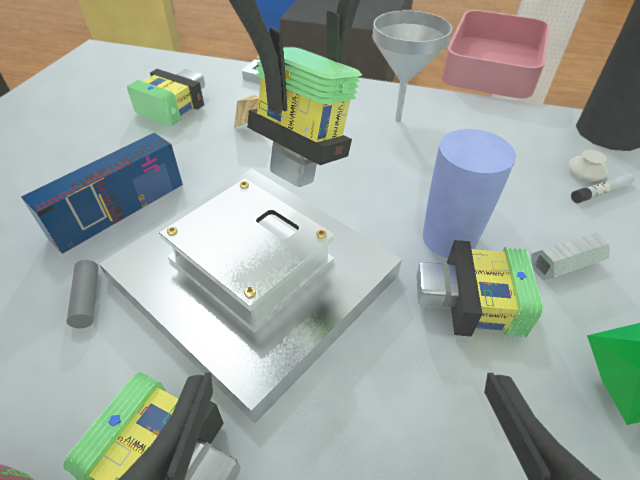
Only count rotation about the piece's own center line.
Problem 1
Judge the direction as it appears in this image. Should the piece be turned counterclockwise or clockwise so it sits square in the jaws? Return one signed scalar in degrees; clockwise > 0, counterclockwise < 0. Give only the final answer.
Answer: 11.2
